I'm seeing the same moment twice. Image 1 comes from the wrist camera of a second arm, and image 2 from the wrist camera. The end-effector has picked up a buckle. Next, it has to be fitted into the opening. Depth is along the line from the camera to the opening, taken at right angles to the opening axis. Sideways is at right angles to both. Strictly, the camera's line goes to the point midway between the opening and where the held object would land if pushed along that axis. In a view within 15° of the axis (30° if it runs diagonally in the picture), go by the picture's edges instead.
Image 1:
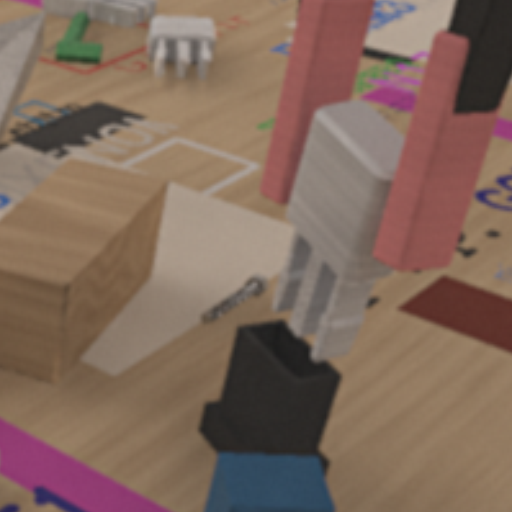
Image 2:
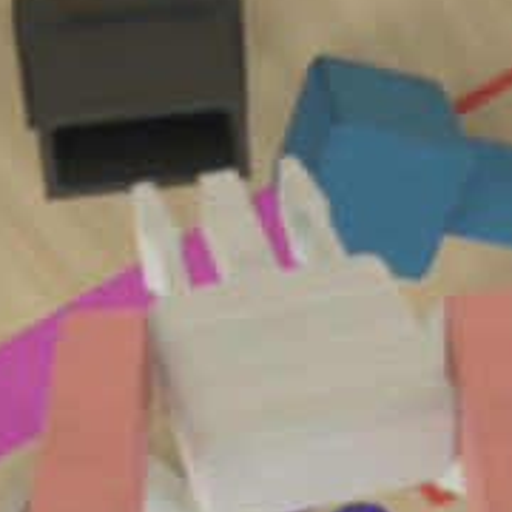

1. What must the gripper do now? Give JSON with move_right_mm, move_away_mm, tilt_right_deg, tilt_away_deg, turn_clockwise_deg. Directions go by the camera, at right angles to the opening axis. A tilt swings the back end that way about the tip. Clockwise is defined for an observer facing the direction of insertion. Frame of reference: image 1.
{"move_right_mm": -2.6, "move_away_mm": 6.1, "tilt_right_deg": -2, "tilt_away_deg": 8, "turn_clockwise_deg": 0}
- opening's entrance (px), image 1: (288, 349)
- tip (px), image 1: (309, 330)
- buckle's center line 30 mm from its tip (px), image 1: (357, 185)
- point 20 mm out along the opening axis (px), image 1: (315, 254)
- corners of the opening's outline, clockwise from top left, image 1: (246, 328), (280, 322), (332, 372), (297, 378)
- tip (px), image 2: (217, 198)
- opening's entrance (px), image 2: (145, 148)
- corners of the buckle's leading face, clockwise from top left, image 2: (133, 185), (295, 155), (297, 210), (139, 240)
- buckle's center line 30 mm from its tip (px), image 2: (303, 395)
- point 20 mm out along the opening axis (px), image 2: (160, 255)
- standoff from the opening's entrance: 8.3 mm
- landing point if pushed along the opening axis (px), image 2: (208, 156)
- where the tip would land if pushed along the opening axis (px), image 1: (298, 368)
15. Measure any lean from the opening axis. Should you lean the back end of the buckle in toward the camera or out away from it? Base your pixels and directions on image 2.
toward
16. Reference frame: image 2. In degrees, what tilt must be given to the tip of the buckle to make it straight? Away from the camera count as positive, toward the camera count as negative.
+5°
